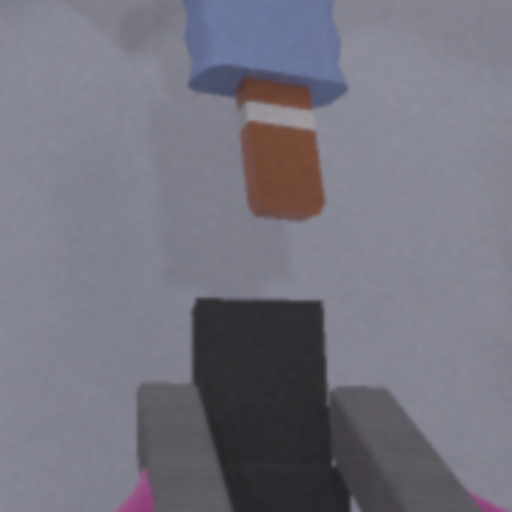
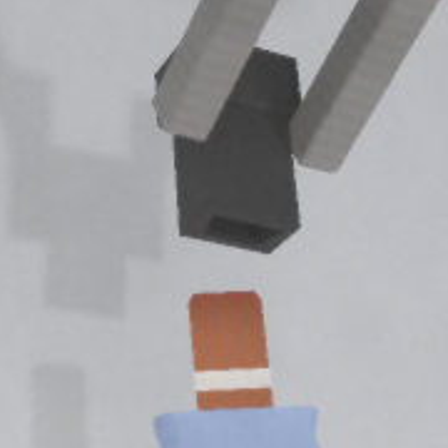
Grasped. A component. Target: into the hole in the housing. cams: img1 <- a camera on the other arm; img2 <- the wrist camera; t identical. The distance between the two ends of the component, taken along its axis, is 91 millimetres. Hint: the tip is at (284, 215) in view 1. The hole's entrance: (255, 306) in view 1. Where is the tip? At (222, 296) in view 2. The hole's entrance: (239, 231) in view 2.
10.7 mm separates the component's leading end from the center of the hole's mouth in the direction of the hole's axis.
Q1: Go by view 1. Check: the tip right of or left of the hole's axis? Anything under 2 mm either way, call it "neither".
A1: Right
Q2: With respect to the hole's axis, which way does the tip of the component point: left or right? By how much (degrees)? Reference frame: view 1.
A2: 4.3 degrees right
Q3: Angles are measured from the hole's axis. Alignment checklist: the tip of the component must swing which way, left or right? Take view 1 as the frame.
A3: left
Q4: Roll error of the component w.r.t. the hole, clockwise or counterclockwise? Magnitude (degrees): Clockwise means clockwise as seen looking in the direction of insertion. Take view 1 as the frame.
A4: 24.6 degrees counterclockwise
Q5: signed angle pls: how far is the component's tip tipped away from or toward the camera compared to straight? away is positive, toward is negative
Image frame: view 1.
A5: -3.5°
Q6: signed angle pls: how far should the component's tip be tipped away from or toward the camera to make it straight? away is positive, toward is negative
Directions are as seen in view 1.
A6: +3.5°
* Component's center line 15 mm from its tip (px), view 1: (270, 99)
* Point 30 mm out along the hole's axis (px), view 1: (247, 64)
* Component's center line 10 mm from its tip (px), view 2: (229, 368)
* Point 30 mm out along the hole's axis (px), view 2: (258, 439)
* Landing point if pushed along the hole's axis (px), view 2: (216, 225)
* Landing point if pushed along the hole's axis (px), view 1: (288, 306)
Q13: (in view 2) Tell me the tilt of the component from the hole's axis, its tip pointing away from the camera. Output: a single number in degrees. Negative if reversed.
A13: -5.5
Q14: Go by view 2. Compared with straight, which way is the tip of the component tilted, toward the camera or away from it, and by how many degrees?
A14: Toward the camera, 5.5°
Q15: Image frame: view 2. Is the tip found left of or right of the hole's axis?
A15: Left
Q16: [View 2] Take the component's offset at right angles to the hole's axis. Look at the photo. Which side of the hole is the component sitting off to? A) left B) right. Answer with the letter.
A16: A
